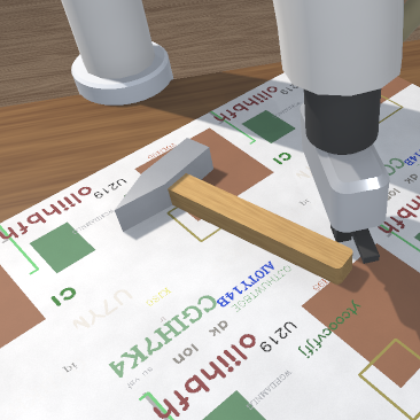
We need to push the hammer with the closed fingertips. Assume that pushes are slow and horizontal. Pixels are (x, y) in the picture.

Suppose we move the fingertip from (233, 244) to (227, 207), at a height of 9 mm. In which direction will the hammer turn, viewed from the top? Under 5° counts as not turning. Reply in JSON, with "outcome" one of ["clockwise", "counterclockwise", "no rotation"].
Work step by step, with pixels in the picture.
In the picture, it goes mostly up.
The center of mass is at (178, 183).
The push's line passes right of the center of mass.
Pushing up, right of the center of mass, turns it counterclockwise.
Answer: {"outcome": "counterclockwise"}
